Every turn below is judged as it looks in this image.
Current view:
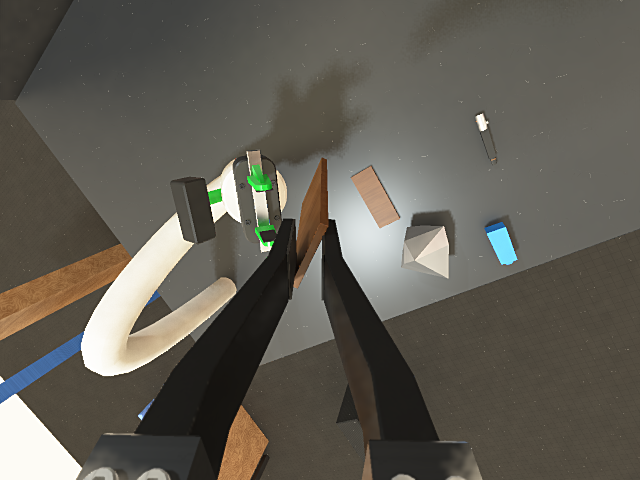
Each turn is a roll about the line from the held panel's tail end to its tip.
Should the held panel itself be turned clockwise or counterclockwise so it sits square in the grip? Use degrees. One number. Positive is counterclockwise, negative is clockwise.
22

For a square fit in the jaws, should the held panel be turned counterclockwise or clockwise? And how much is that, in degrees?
22 degrees counterclockwise
